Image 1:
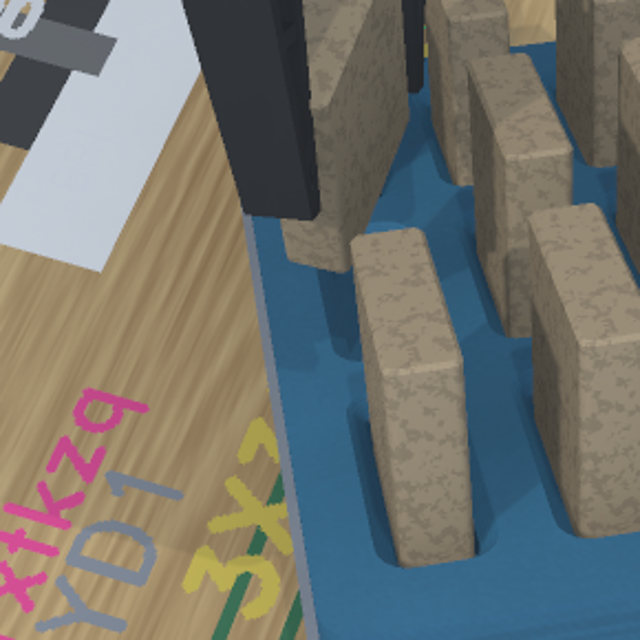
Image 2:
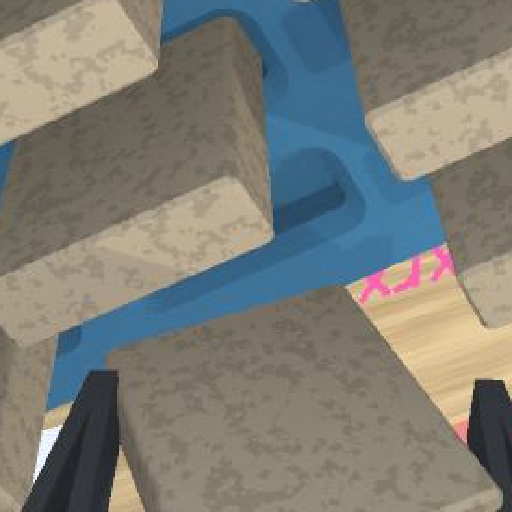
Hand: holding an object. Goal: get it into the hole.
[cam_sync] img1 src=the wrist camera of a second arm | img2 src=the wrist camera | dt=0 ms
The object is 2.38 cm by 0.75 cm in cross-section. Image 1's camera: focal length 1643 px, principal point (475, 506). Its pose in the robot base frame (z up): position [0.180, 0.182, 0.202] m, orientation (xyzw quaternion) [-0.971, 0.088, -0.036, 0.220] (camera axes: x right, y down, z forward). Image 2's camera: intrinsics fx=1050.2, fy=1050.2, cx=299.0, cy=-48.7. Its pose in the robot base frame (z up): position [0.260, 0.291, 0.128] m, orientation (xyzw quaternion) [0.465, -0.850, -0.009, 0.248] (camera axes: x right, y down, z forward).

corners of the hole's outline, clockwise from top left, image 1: (325, 237), (393, 228), (425, 342), (350, 353)
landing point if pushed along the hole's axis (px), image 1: (360, 285)
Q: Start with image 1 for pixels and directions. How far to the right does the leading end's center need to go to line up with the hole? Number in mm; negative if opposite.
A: 1
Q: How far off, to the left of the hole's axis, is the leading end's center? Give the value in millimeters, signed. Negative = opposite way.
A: 1
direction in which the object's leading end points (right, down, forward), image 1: [0.01, 0.46, 0.89]
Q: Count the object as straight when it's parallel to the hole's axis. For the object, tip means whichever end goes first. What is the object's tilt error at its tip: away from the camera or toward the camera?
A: The tip is off by 21.1° away from the camera.
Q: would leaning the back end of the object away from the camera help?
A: yes
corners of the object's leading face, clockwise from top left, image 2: (106, 351), (339, 282), (339, 339), (112, 410)
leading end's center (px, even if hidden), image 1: (349, 187)
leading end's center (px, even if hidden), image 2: (229, 344)
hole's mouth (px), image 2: (228, 233)
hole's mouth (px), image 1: (373, 287)
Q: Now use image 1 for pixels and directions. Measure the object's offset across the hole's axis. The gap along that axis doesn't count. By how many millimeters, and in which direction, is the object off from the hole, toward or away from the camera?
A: 1 mm away from the camera
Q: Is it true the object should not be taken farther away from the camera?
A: Yes
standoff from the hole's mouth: 13 mm
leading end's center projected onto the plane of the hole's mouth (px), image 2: (228, 245)
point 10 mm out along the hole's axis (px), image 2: (229, 304)
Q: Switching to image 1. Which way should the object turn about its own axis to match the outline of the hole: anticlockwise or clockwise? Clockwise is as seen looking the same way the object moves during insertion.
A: anticlockwise
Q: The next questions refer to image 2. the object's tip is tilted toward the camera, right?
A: no
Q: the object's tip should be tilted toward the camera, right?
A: yes
